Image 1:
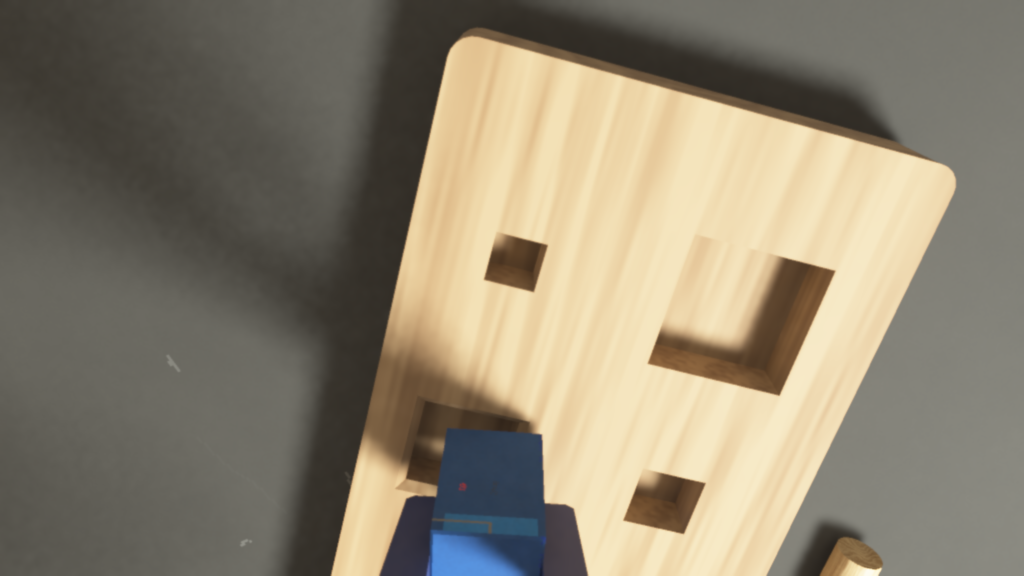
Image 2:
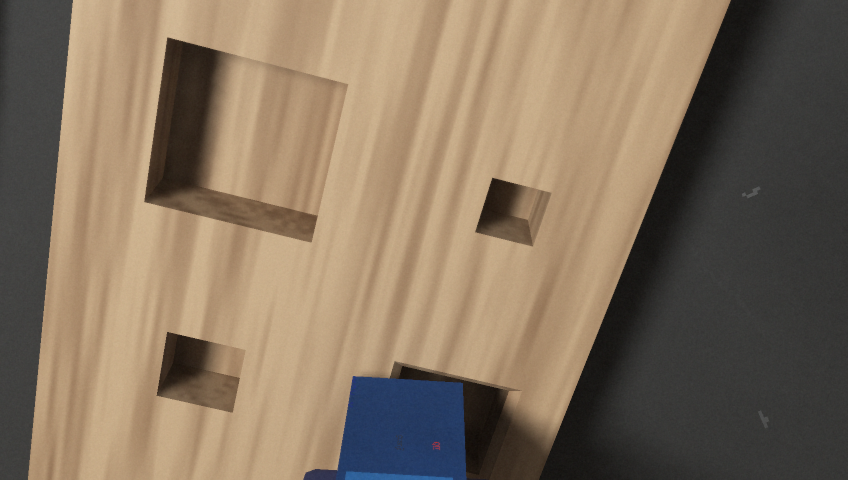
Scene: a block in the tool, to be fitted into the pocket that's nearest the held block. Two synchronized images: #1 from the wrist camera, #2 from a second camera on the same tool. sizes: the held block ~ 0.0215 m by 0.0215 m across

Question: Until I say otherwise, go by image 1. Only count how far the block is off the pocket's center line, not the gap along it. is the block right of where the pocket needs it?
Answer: yes
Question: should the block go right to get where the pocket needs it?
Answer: no
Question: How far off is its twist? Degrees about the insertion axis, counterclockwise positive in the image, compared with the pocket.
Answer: +11
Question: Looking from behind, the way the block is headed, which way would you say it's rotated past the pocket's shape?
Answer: Counterclockwise.
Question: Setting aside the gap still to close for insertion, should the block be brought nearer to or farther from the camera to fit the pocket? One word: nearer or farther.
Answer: nearer
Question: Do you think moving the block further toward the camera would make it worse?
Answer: No
